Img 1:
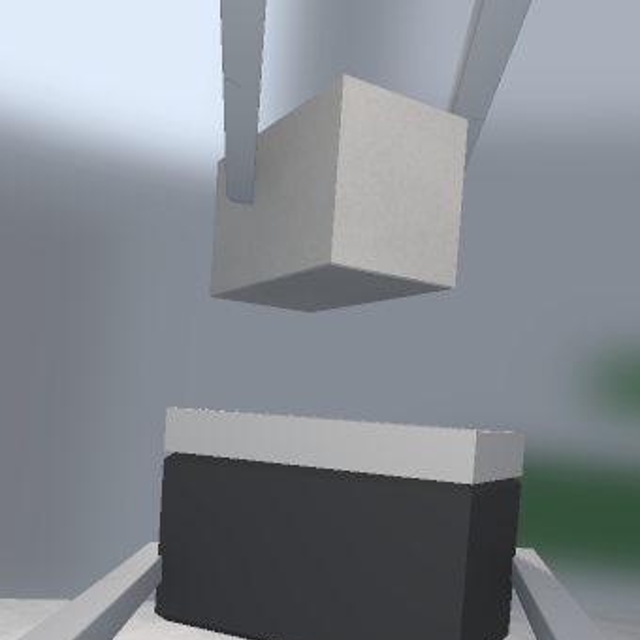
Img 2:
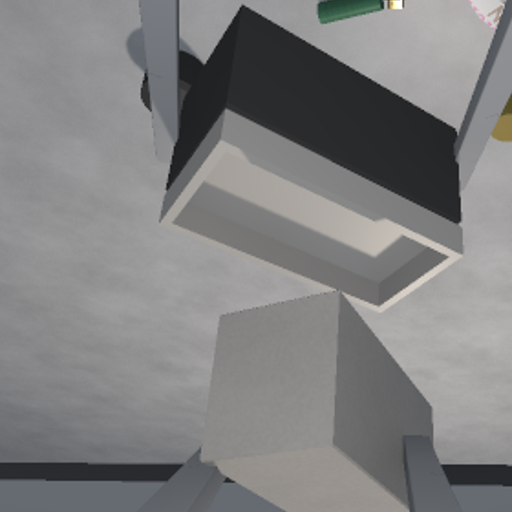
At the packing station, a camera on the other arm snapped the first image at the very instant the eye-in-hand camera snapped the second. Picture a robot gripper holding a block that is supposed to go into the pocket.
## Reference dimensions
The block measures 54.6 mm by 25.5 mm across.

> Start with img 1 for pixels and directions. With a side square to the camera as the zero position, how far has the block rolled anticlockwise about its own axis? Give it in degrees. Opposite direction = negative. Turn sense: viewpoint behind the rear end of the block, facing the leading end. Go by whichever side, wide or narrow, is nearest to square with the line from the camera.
+28
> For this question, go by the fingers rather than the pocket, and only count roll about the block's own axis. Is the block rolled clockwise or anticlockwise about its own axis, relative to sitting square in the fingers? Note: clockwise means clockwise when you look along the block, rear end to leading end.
Anticlockwise
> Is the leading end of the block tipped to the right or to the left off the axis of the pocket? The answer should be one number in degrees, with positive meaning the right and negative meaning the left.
0
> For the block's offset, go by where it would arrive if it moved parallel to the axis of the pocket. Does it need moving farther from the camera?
No.
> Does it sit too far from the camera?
Yes.
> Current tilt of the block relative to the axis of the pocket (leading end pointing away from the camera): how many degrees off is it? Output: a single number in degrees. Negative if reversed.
0
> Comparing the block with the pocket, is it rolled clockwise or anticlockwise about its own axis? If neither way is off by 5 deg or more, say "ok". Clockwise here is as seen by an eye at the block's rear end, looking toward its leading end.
Clockwise
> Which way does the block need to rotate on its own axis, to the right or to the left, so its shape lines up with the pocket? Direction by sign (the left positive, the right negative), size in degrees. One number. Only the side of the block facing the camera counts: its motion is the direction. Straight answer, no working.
-32
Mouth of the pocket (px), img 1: (347, 420)
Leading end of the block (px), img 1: (318, 293)
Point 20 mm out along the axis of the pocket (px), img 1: (355, 313)
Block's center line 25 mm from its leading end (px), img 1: (327, 166)
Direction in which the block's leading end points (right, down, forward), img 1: [-0.07, 1.00, 0.05]
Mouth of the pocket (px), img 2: (313, 240)
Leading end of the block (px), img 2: (337, 365)
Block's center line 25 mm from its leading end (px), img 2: (332, 476)
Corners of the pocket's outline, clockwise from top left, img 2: (226, 151), (449, 256), (378, 306), (171, 223)
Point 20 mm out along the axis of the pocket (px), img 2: (308, 318)
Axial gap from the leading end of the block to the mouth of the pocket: 24.8 mm
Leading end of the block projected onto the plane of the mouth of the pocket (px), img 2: (341, 270)
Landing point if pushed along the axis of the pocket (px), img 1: (310, 417)
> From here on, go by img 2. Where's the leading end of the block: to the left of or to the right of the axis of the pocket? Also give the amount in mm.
Right, 6.8 mm
